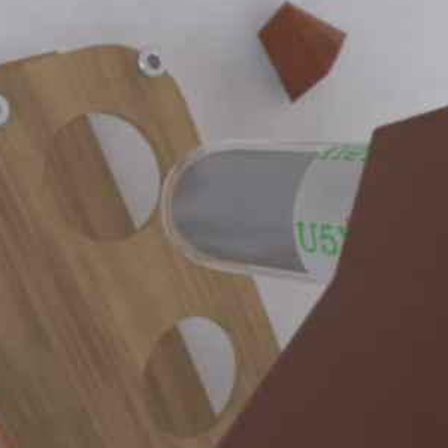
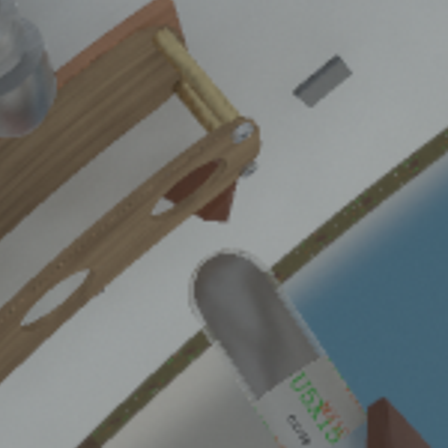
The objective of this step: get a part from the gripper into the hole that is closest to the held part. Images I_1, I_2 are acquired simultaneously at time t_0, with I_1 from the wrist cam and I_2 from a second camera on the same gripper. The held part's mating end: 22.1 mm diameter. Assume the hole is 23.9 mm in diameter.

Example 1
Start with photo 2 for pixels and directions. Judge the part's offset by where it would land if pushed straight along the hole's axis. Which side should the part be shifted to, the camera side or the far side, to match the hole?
The camera side, 1 mm.
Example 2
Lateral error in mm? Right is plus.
-7 mm
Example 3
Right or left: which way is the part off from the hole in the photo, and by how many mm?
Left, 7 mm
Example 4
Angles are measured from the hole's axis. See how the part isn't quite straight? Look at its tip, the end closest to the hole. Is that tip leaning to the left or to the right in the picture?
Right
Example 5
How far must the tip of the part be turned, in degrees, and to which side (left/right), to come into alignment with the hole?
5 degrees, left
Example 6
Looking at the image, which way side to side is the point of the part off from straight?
Right
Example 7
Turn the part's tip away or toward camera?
toward
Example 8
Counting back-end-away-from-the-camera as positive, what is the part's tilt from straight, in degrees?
-5 degrees
